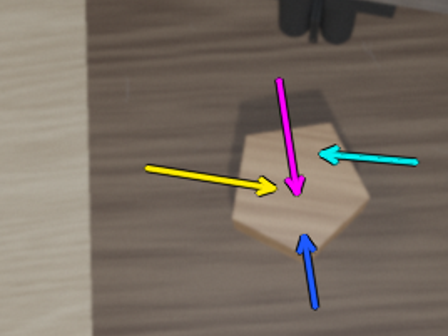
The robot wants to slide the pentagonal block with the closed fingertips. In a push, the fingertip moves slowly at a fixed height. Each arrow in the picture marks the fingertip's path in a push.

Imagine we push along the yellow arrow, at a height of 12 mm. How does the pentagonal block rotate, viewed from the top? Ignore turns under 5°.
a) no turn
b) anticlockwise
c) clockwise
a
